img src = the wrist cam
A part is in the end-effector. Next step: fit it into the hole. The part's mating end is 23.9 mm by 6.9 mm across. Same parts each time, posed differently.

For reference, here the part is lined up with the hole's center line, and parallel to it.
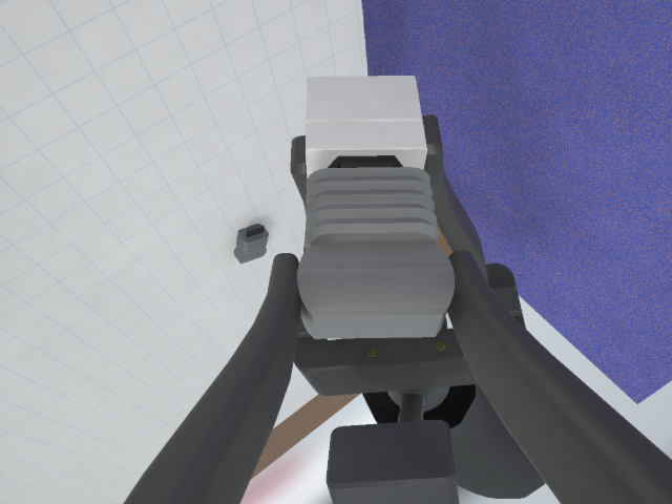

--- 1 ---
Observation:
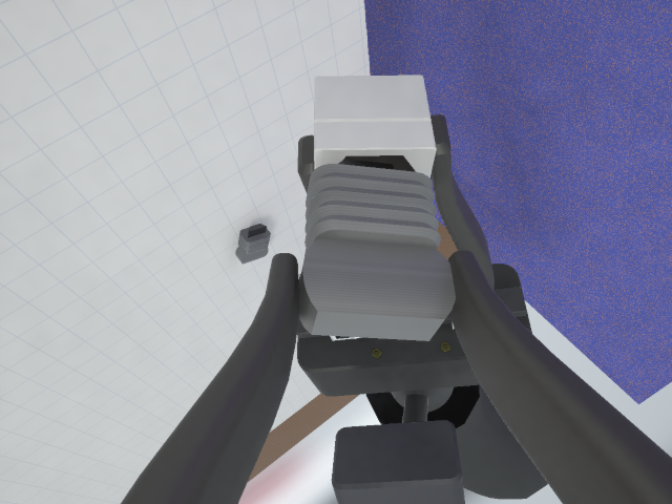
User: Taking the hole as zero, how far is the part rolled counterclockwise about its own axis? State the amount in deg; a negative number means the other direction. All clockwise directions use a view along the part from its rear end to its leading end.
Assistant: -9.2
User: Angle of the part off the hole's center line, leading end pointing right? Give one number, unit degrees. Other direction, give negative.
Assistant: 0.0
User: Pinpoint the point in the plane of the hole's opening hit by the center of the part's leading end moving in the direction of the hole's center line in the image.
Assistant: [365, 169]

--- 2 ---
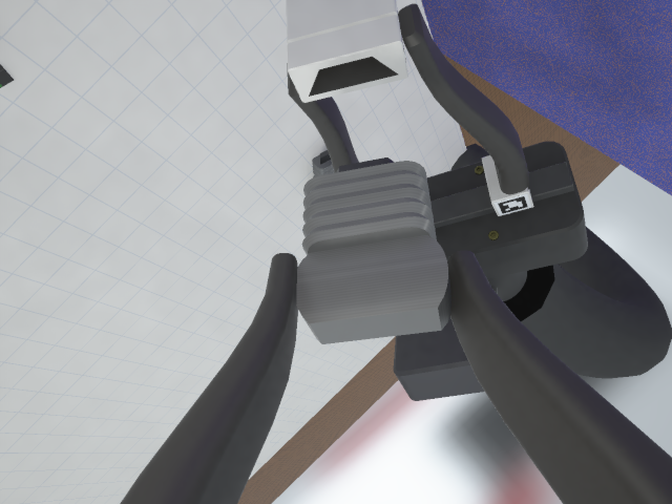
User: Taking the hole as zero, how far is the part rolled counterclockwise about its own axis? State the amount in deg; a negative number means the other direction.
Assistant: -1.8
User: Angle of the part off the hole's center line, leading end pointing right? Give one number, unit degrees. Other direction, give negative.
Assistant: 1.6
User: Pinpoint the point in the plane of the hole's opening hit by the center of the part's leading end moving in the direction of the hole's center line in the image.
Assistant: [357, 93]

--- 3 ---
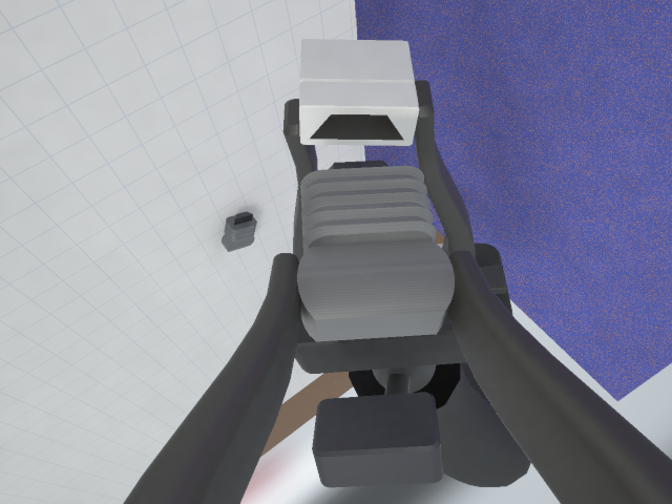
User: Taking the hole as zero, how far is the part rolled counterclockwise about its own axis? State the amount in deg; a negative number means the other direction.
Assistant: 1.8
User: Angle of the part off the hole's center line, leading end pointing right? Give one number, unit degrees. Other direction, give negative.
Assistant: -2.9
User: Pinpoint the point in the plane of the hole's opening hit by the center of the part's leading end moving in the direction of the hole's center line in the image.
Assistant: [356, 140]
